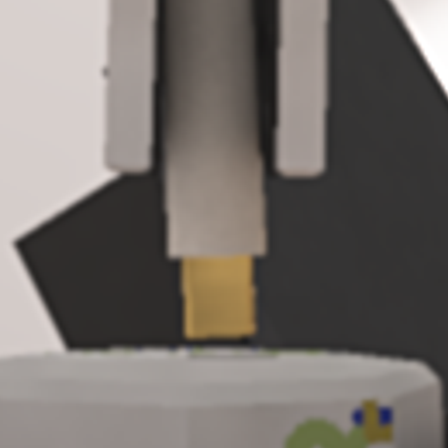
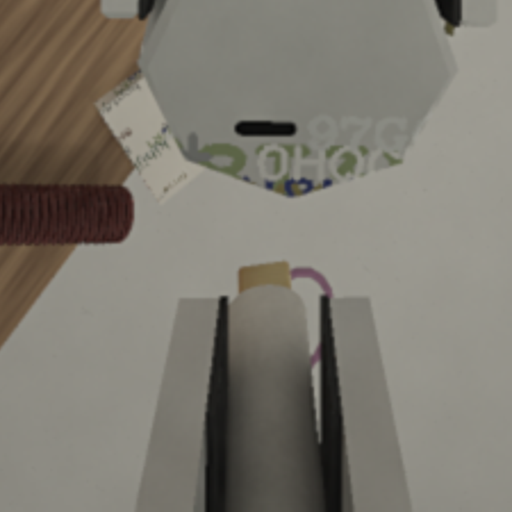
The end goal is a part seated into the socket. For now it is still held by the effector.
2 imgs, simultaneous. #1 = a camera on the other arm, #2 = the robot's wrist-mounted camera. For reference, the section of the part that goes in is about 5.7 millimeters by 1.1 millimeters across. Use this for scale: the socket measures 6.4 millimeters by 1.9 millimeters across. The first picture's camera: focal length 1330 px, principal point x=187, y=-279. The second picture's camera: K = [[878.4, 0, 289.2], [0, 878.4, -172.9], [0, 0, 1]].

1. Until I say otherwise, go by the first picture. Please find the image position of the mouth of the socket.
x=232, y=356

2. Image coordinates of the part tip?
x=220, y=335

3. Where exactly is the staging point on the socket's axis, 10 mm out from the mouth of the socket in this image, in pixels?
x=230, y=203

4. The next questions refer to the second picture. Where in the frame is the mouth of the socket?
x=265, y=128

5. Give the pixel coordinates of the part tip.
x=263, y=267

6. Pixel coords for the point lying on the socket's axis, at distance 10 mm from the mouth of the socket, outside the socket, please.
x=266, y=197

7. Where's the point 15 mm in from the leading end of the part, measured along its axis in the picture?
x=269, y=392

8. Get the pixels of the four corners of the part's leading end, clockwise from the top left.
x=237, y=267, x=288, y=259, x=290, y=268, x=238, y=275

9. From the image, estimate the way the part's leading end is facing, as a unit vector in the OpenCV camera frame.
[-0.06, -0.29, 0.96]

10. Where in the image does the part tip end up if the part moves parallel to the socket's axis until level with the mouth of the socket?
x=263, y=264

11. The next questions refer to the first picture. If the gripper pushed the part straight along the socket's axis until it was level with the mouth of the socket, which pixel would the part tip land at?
x=220, y=341

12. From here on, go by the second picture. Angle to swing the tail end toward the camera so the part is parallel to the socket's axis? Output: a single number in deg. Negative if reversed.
-1

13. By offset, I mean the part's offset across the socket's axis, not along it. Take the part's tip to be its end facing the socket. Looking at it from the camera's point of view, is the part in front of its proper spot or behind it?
behind

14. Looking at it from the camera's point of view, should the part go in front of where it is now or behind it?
front

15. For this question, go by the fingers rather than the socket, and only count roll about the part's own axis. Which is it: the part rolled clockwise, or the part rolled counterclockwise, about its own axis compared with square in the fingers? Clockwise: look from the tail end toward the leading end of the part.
Counterclockwise

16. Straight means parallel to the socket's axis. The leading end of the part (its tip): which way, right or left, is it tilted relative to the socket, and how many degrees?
Left, 2°

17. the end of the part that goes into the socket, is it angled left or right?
left

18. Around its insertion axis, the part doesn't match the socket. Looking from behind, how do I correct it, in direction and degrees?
Clockwise by 9°

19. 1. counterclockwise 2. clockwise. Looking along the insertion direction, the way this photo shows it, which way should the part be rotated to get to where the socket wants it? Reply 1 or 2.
2
